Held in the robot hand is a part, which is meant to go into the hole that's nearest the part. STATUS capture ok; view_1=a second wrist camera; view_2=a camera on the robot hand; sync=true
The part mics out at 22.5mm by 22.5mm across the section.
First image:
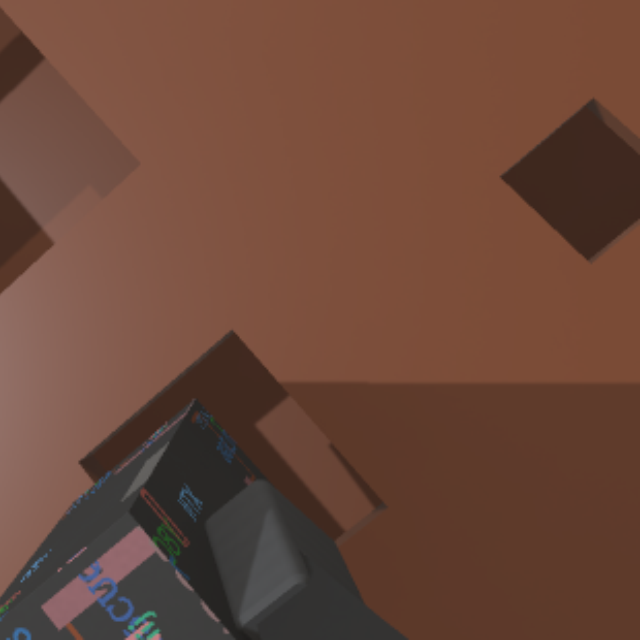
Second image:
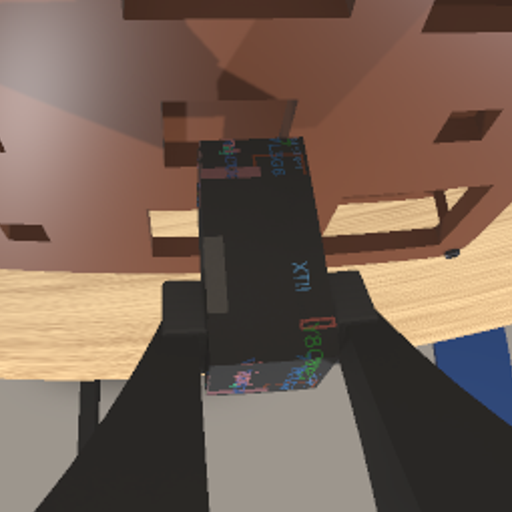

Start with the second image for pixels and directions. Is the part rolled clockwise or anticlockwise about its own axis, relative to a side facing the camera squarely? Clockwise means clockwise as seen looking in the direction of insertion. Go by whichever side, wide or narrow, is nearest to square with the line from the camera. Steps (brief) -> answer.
Across its leading end, its midline runs from (197, 170) to (295, 166)
Square to the camera, that would run from (198, 174) to (296, 162)
So it's rolled about 8° clockwise
Answer: clockwise

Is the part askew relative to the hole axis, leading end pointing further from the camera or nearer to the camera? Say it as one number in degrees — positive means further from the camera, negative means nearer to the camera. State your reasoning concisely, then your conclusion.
Leading end at (247, 169)
30 mm back along its center line: (260, 290)
If it were straight, that would be at (256, 296)
The difference has a component of 4.7 px nearer to the camera
At about 1.32 px/mm, that's 4.7 / 1.32 = 3.6 mm
Its back end leans asin(3.6 / 30) = 7° that way, so its leading end points further from the camera
Answer: 7

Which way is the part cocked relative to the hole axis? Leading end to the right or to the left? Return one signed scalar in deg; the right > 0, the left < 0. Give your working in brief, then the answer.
Leading end at (247, 169)
30 mm back along its center line: (260, 290)
If it were straight, that would be at (256, 296)
The difference has a component of 4.0 px to the right
At about 4.97 px/mm, that's 4.0 / 4.97 = 0.8 mm
Its back end leans asin(0.8 / 30) = 2° that way, so its leading end points to the left
Answer: -2

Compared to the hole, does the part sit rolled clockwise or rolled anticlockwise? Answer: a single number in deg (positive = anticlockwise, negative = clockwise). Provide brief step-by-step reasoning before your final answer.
Across its leading end, its midline runs from (197, 170) to (295, 166)
Matched to the hole, that would run from (197, 170) to (295, 166)
So it's rolled about 0°
Answer: 0

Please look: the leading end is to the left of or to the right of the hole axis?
right
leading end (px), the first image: (191, 519)
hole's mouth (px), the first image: (224, 483)
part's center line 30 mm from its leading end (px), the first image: (155, 609)
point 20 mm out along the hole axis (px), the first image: (196, 512)
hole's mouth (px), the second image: (226, 136)
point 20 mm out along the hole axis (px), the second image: (230, 214)
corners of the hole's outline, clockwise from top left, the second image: (160, 101), (298, 99), (280, 164), (164, 167)
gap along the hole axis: 9.1 mm
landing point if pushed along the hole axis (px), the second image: (244, 134)
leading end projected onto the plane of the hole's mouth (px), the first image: (204, 505)

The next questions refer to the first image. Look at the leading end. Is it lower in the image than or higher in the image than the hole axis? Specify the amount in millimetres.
lower, 3.2 mm

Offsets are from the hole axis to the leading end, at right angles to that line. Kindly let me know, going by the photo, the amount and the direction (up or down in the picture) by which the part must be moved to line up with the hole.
Up, 3.2 mm

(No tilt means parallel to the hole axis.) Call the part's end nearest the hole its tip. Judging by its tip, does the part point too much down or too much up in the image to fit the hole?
up

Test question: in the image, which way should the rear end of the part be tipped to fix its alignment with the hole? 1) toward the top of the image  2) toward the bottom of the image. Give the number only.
1
